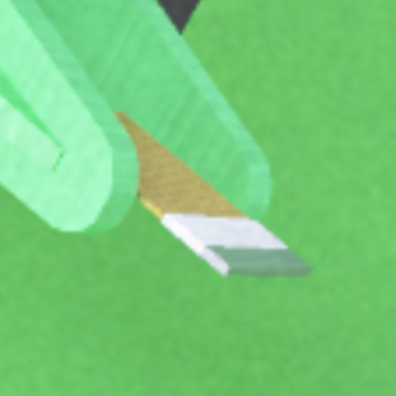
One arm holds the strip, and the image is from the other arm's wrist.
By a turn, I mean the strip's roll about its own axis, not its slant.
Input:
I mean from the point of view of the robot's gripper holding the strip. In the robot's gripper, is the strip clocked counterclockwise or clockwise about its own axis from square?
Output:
Counterclockwise
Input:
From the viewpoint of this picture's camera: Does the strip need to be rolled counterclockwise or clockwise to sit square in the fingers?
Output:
Counterclockwise
